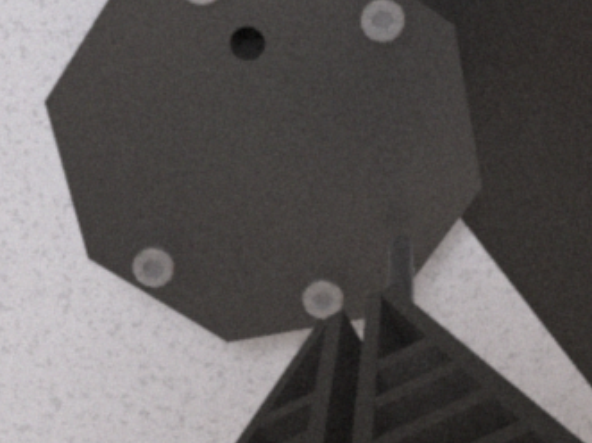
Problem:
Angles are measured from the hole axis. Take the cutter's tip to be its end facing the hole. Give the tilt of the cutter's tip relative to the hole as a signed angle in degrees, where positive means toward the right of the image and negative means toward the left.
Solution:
+1.8°
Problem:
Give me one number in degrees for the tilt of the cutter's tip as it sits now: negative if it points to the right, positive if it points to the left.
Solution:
-1.8°
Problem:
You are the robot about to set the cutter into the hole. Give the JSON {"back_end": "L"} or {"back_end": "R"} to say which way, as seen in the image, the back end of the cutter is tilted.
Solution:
{"back_end": "L"}
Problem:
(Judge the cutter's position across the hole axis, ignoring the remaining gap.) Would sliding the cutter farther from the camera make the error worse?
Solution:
Yes
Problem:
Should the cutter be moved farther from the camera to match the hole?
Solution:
No
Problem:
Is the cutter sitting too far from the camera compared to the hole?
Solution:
Yes
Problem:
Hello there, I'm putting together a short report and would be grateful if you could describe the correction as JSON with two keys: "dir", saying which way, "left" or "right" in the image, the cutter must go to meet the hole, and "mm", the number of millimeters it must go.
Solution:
{"dir": "left", "mm": 26.8}
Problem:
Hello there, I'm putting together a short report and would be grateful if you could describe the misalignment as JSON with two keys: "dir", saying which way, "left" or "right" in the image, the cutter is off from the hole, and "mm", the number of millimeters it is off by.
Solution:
{"dir": "right", "mm": 26.8}
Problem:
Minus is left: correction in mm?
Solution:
-26.8 mm
